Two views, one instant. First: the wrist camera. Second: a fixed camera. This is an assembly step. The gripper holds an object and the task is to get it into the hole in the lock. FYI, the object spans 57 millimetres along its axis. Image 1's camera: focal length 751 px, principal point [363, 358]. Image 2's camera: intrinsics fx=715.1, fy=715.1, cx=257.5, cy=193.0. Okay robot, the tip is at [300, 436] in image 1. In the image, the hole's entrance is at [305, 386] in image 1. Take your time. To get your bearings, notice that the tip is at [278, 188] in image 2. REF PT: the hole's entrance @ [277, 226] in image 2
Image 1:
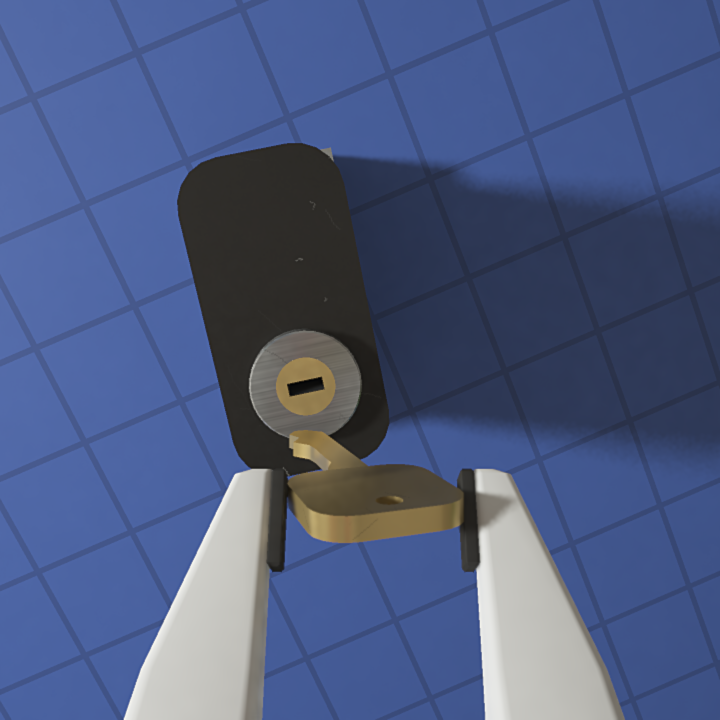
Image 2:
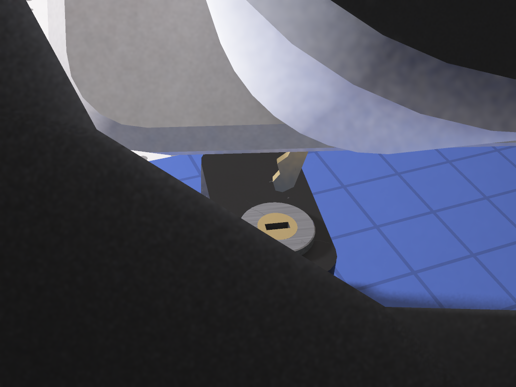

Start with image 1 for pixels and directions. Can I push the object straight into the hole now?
No. Tilt the object's back end 14.1° to the left and 3.6° toward the bottom of the picture, pivoting on its tip. Turn it 11.1° anticlockwise, as seen from its back end. Shift the object 0.14 cm to the right and 0.60 cm toward the top of the picture. Then slide it straight in.

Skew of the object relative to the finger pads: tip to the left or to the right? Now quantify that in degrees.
18.8° left

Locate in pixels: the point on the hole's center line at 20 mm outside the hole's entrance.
[306, 407]

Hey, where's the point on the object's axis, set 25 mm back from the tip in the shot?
[334, 466]

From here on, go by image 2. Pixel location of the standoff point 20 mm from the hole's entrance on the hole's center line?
[281, 181]

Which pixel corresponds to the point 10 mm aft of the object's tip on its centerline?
[288, 164]

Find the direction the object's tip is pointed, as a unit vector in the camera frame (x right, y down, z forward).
[-0.30, 0.78, 0.55]

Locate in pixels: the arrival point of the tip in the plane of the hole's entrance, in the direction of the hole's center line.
[274, 237]

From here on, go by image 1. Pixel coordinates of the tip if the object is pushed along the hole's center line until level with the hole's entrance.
[300, 411]

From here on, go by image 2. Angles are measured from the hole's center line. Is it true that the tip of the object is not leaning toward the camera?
No

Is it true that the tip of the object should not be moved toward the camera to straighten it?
Yes
